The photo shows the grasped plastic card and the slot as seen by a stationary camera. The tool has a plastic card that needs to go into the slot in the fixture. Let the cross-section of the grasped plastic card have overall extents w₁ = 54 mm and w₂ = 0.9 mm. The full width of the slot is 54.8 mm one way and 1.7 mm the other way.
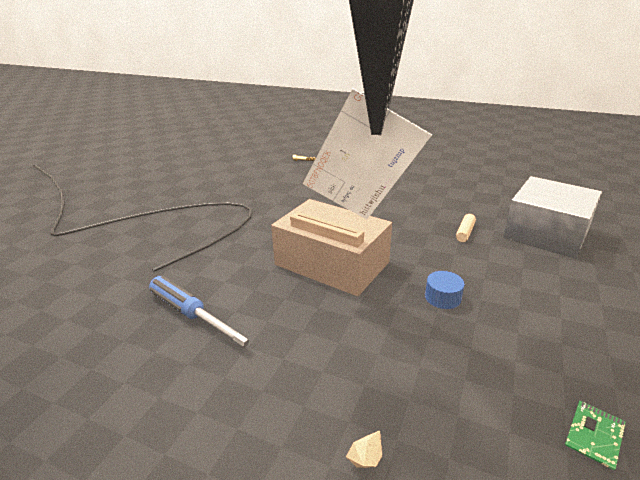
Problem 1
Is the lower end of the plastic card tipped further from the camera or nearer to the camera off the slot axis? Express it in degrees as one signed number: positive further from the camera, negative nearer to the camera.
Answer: +22.0
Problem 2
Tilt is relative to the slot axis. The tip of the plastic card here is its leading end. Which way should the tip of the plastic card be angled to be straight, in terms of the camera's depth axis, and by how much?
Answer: Toward the camera, 22.0°
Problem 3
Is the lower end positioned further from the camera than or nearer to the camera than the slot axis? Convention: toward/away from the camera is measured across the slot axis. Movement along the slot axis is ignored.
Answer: Nearer
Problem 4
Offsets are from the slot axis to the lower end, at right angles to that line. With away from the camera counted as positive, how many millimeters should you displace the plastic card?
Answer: 11.4 mm
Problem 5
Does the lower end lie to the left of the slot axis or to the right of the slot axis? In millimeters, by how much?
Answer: 6.9 mm right
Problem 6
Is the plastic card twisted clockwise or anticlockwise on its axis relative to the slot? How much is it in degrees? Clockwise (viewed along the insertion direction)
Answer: 17.1° anticlockwise
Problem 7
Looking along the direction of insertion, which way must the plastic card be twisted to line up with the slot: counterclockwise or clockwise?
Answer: clockwise
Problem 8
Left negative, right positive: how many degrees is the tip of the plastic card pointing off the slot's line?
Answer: -23.0°
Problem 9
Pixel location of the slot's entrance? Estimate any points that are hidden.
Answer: [325, 223]
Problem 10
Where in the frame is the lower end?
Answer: [334, 201]
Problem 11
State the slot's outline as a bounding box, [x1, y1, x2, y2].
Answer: [297, 214, 356, 233]
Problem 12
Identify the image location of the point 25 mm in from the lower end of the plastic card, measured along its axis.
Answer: [349, 179]
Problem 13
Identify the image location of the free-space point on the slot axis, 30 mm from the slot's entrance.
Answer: [325, 188]
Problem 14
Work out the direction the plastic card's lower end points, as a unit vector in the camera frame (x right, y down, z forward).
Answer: [-0.37, 0.55, 0.75]
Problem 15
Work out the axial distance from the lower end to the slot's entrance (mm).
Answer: 24.7
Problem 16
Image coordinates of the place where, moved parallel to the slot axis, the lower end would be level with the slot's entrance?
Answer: [335, 230]
